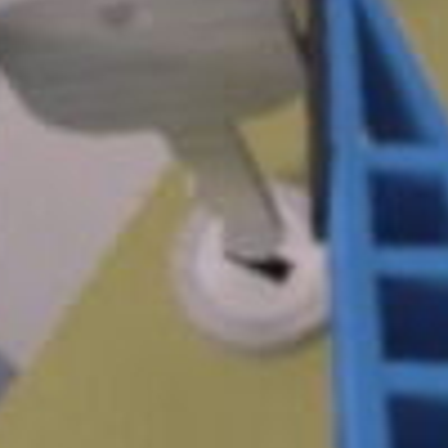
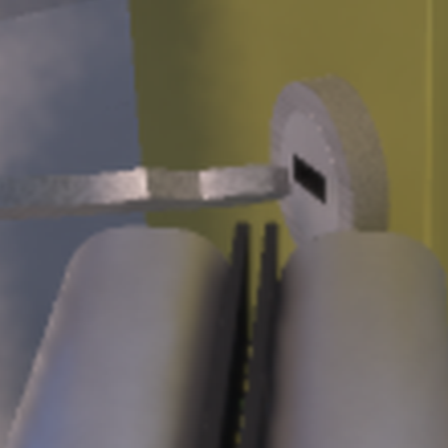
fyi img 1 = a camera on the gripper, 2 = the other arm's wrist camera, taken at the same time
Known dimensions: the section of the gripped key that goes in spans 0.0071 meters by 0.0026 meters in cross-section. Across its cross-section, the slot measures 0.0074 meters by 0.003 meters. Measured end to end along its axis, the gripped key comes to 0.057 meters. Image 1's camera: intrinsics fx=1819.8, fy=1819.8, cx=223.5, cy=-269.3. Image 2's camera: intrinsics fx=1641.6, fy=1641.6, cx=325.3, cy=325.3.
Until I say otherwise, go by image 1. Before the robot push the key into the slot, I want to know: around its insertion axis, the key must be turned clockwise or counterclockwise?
Clockwise
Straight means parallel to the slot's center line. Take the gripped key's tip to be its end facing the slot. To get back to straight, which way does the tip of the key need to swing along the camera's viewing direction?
Toward the camera
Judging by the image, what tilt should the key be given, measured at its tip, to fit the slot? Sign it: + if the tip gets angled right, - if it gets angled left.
-9°
